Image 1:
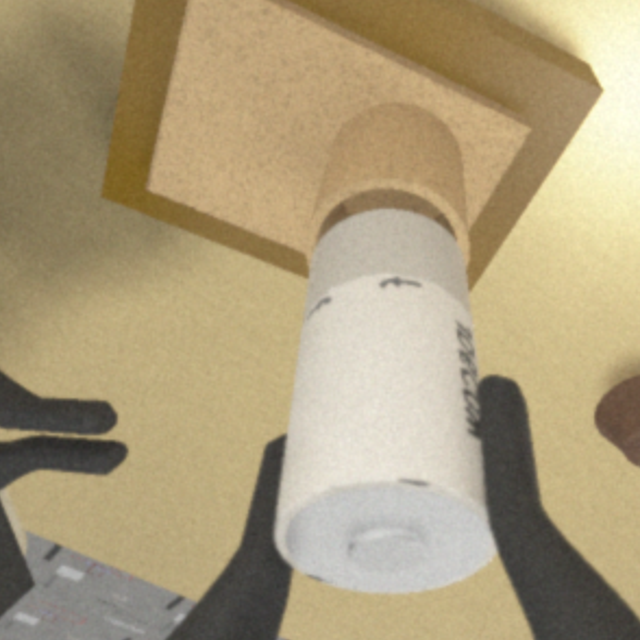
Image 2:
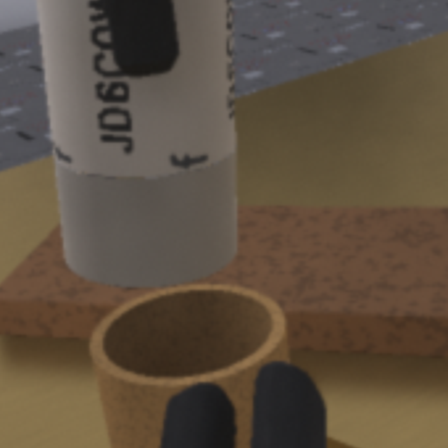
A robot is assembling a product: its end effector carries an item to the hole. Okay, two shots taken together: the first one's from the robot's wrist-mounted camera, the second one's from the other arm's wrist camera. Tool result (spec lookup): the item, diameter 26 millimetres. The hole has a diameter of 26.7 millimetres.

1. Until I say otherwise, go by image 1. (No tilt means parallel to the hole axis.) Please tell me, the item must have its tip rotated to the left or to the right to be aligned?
To the right.
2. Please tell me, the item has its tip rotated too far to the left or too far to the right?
Too far to the left.
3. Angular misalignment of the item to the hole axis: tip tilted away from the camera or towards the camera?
Towards
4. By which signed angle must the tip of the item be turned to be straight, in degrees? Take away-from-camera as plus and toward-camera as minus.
+4°
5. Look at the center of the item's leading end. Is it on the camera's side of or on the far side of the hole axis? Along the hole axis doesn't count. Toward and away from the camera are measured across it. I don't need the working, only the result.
Camera's side
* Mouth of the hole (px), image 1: x=386, y=254
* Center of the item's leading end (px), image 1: x=387, y=274
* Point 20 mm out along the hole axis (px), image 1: x=380, y=319
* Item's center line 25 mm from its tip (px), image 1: x=387, y=384
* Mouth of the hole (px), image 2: x=187, y=330
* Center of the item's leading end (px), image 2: x=151, y=252
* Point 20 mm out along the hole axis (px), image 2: x=169, y=212
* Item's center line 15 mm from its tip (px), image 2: x=145, y=157
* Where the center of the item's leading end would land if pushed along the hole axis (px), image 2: x=164, y=326
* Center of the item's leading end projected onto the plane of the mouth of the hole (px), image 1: x=391, y=234
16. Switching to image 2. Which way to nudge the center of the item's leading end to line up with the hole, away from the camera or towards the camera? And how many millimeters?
2.5 mm towards
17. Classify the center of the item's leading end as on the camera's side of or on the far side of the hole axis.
Far side
